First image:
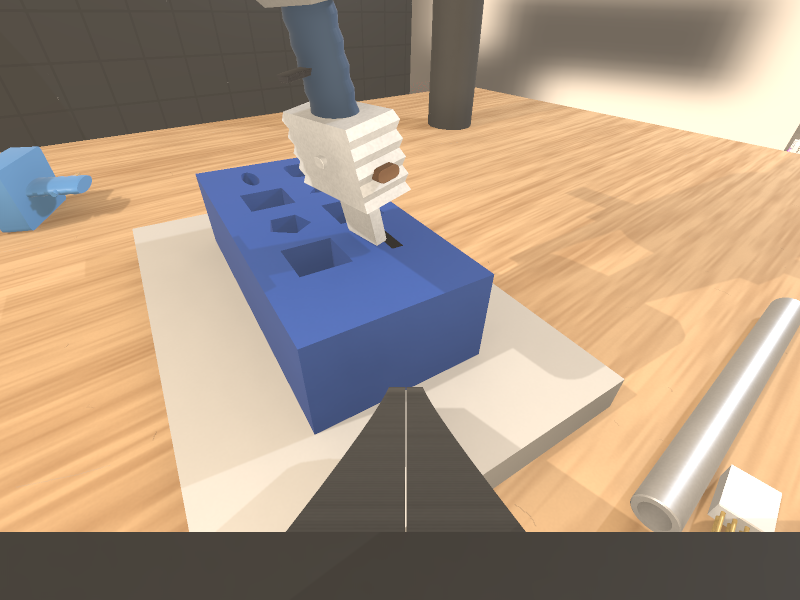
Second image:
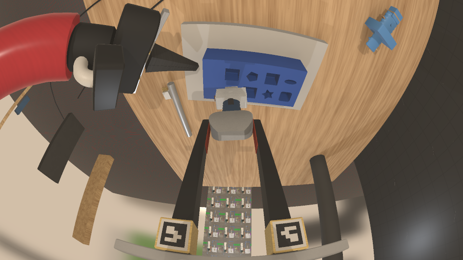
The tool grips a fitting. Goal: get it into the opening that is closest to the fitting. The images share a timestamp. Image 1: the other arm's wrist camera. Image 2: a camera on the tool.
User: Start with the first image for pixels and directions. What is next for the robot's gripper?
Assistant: Swing the fitting's tail end 11° right and 4° away from the camera, pivoting on its leading end. Roll it 8° clockwise, as seen from its tail end. Shift the fitting 6 mm right and 2 mm away from the camera. Then guide it straight in.
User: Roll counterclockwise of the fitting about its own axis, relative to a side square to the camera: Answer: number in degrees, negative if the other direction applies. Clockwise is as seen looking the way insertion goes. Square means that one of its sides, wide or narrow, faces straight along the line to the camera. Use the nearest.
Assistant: +29
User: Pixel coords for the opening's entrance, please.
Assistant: [385, 236]
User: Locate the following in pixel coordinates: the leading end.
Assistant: [367, 235]
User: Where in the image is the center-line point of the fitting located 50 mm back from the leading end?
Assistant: [317, 47]
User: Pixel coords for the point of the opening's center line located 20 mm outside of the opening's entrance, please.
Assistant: [384, 174]
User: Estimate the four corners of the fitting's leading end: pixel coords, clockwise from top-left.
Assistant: [349, 230], [358, 225], [385, 240], [376, 245]
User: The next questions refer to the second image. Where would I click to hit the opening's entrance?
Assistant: [230, 90]
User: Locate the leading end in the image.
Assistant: [231, 87]
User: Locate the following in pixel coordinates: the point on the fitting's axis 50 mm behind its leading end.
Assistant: [231, 110]
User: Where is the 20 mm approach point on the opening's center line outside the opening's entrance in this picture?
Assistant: [229, 101]
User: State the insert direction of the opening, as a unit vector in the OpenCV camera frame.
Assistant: [0.04, -0.77, 0.64]
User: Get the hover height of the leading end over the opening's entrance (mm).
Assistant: 2 mm
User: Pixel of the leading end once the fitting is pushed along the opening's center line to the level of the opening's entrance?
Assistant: [231, 86]
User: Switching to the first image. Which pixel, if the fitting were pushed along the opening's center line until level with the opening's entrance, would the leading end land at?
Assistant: [367, 240]
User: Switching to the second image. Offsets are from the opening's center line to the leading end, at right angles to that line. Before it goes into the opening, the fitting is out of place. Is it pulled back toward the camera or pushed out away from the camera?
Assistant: Pulled back
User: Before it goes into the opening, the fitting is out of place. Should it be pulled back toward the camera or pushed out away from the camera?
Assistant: Pushed out
